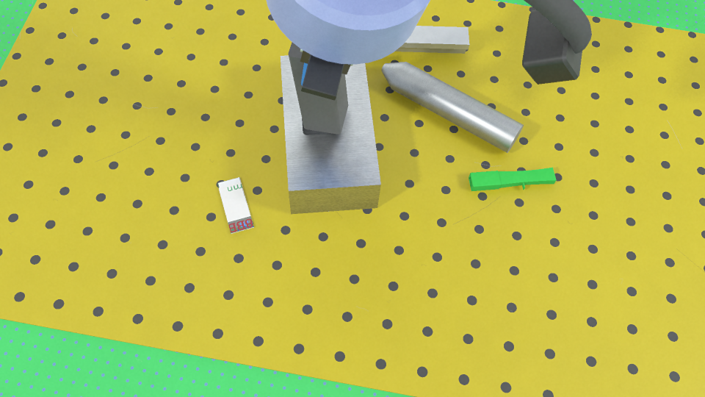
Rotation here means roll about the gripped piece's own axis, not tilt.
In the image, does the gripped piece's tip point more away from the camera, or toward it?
away
